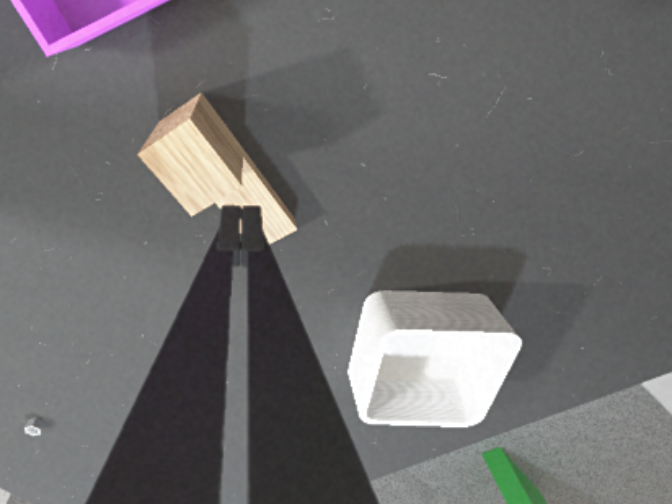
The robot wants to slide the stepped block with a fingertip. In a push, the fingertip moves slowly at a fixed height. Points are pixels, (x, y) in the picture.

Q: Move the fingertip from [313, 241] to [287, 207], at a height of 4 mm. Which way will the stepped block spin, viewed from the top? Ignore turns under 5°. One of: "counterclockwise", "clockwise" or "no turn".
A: no turn
